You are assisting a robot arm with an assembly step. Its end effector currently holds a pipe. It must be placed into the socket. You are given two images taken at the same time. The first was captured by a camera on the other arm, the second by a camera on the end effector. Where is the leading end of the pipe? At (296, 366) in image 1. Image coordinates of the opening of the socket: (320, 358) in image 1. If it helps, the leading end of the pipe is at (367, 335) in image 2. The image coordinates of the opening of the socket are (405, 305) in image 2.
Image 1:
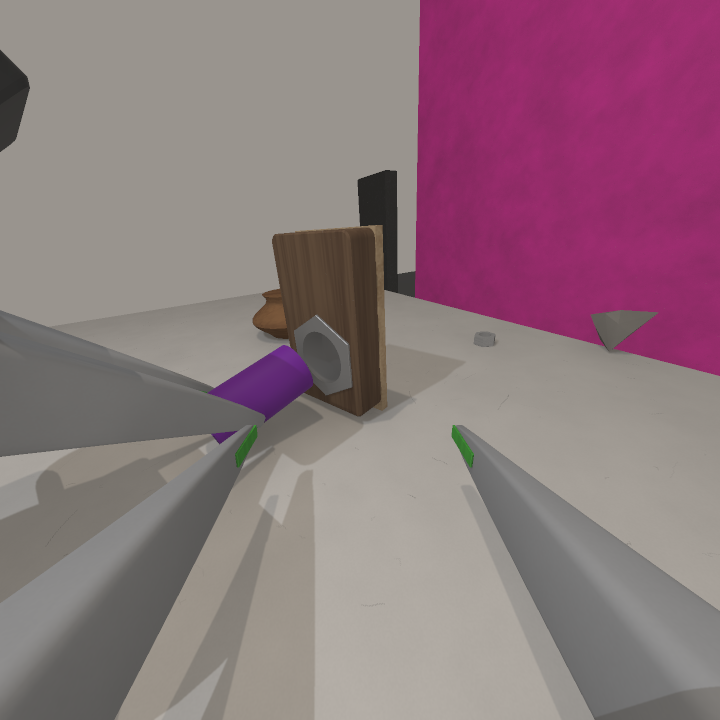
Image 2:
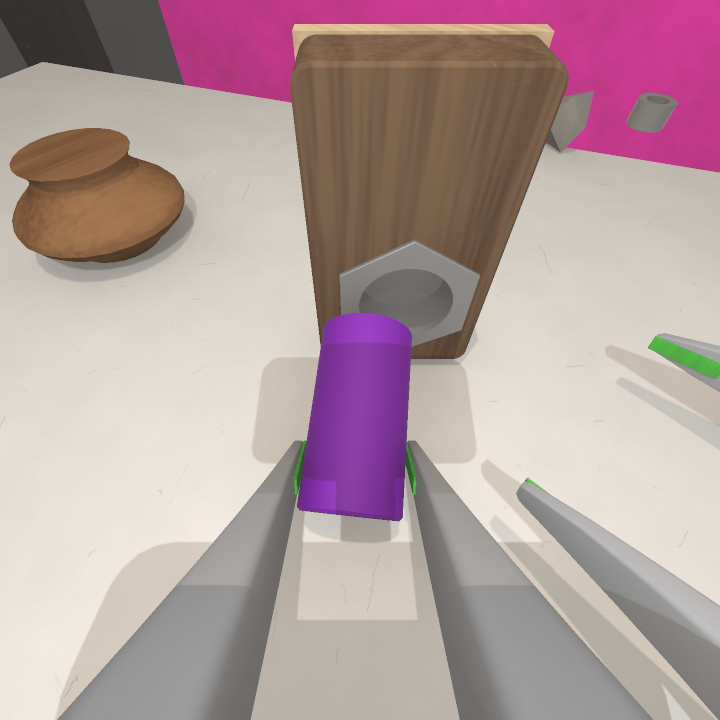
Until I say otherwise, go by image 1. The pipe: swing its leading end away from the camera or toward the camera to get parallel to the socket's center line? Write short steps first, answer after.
Leading end at (296, 366)
30 mm back along its center line: (260, 391)
If it were straight, that would be at (259, 384)
The difference has a component of 4.0 px away from the camera
At about 0.67 px/mm, that's 4.0 / 0.67 = 6.0 mm
Its tail end leans asin(6.0 / 30) = 12° that way, so its leading end points toward the camera
Final answer: Away
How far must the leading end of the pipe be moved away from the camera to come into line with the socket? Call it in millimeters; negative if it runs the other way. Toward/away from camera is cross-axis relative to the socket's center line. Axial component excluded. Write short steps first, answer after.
Image 1: leading end at (296, 366), socket at (320, 358)
Image 2: leading end at (367, 335), socket at (405, 305)
Let g be the gap along the axis, d the offset away from image 1's camera, and s the offset downward in image 1
s ≈ -1.9 mm
In image 1 it looks 18.2 mm out along the axis: 0.8 g + 0.6 d = 18.2
In image 2 it looks -16.3 mm across the axis (right is positive): -0.95 d + 0.32 s = -16.3
Solving: g = 10.4 mm, d = 16.5 mm
Final answer: -16.5
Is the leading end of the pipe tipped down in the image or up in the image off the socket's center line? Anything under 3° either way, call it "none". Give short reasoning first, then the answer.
Leading end at (296, 366)
30 mm back along its center line: (260, 391)
If it were straight, that would be at (259, 384)
The difference has a component of 7.3 px down in the image
At about 1.55 px/mm, that's 7.3 / 1.55 = 4.7 mm
Its tail end leans asin(4.7 / 30) = 9° that way, so its leading end points up in the image
Final answer: Up
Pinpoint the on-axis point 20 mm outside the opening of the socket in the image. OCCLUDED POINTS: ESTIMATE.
(298, 368)
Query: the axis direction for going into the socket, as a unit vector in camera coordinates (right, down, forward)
[0.65, -0.37, 0.66]
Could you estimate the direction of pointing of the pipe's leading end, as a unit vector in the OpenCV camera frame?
[0.69, -0.54, 0.48]
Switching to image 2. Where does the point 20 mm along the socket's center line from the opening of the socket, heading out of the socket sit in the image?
(409, 344)
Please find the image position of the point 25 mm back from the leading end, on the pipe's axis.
(361, 394)
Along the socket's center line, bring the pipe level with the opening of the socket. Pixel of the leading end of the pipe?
(366, 316)
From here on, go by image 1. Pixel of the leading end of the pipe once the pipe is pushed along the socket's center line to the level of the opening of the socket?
(307, 361)
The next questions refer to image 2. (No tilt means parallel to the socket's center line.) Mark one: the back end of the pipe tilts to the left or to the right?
left
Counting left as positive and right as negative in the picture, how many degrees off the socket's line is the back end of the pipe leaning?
7°
